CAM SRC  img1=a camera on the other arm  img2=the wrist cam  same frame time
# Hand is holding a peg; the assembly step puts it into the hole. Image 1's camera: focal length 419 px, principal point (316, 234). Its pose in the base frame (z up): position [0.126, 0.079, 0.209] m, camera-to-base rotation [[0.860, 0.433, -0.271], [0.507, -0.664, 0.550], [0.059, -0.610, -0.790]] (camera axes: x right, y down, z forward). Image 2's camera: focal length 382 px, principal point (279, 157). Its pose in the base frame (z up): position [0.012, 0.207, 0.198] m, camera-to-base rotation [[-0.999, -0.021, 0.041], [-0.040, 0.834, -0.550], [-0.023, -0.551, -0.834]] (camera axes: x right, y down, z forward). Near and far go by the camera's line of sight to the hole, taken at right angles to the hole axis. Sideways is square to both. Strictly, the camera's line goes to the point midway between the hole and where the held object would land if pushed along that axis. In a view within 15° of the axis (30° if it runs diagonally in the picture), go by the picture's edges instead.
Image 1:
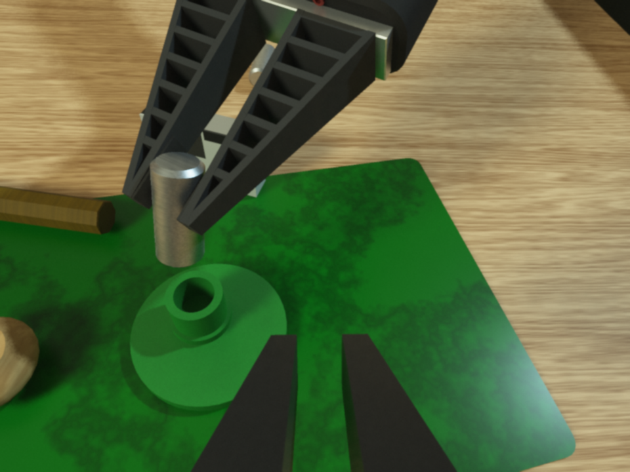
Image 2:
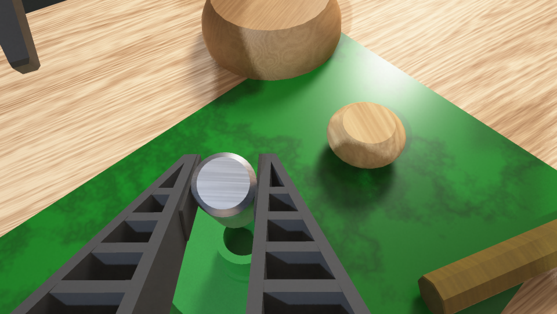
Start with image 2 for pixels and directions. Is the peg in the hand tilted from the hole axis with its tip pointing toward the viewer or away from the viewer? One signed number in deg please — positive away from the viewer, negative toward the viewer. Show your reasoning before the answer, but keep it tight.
Tip at (235, 204)
30 mm back along its center line: (227, 190)
If it were straight, that would be at (224, 162)
The difference has a component of 25.3 px toward the viewer
At about 2.64 px/mm, that's 25.3 / 2.64 = 9.6 mm
Its top leans asin(9.6 / 30) = 19° that way, so its tip points away from the viewer
Answer: +19
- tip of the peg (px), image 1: (180, 255)
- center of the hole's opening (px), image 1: (193, 294)
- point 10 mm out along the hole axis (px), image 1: (190, 283)
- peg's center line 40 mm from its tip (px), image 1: (178, 169)
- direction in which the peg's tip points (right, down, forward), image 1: [-0.16, 0.81, 0.56]
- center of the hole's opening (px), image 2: (243, 235)
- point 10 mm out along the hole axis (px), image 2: (241, 226)
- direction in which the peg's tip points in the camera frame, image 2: [-0.03, 0.26, 0.97]
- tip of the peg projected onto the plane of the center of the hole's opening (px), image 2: (243, 235)
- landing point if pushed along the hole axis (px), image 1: (194, 294)
